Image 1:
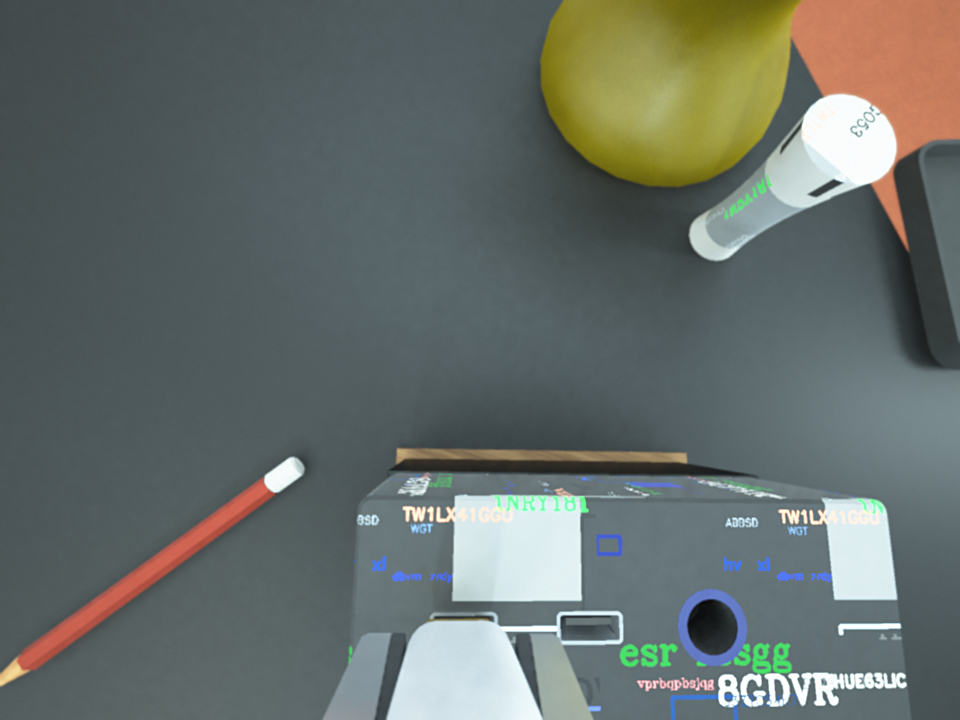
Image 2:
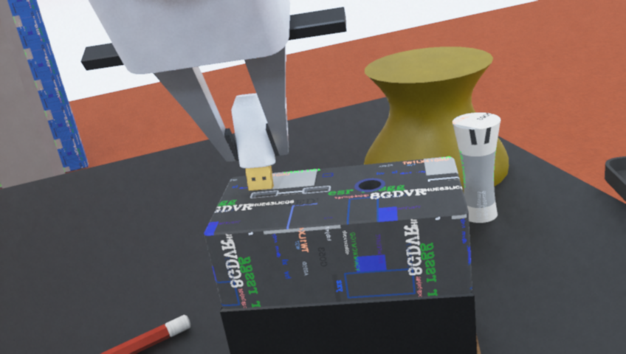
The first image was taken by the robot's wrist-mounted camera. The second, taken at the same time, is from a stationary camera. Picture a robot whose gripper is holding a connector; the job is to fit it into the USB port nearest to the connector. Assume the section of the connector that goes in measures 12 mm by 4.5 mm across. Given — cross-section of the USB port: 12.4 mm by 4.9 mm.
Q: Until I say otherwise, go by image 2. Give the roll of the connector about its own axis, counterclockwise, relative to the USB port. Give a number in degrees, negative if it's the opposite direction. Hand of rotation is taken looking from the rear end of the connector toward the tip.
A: 0
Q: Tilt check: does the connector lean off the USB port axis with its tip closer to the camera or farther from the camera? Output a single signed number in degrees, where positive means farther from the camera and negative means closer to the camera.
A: -9
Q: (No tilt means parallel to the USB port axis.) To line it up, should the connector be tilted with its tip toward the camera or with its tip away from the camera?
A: Tilt it 9° with its tip away from the camera.
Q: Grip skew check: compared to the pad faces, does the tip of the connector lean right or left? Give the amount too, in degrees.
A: 2° left
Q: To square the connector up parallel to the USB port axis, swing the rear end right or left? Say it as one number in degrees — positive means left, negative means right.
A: 3
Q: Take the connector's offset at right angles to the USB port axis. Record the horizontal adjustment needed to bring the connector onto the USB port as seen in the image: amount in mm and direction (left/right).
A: 0.9 mm right
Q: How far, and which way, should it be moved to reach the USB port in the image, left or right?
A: 0.9 mm right
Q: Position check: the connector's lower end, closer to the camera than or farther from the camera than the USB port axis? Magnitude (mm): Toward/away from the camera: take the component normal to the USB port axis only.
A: 1.0 mm farther
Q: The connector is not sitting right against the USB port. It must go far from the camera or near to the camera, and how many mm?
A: Near to the camera, by 1.0 mm.
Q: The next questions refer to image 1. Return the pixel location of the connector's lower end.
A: [458, 631]
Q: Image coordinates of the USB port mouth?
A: [463, 628]
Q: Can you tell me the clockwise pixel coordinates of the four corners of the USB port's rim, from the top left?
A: [433, 615], [494, 615], [494, 641], [432, 642]
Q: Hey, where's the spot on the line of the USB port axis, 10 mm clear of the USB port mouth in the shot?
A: [464, 655]
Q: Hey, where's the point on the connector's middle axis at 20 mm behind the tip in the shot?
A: [460, 670]
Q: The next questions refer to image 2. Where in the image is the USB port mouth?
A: [264, 194]
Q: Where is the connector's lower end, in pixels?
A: [261, 188]
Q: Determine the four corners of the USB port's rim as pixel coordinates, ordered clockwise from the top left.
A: [253, 193], [277, 191], [276, 195], [251, 197]
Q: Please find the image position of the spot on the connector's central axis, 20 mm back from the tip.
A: [255, 149]
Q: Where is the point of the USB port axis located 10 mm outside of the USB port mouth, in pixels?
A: [260, 176]
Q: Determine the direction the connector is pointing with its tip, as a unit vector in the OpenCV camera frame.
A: [0.12, 0.96, 0.25]
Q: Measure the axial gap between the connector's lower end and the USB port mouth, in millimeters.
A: 2.9
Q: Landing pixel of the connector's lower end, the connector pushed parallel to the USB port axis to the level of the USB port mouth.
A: [262, 193]
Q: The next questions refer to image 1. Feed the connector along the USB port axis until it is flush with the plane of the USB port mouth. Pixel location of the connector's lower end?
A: [457, 624]
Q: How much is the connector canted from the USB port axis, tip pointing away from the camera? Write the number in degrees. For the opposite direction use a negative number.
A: 10
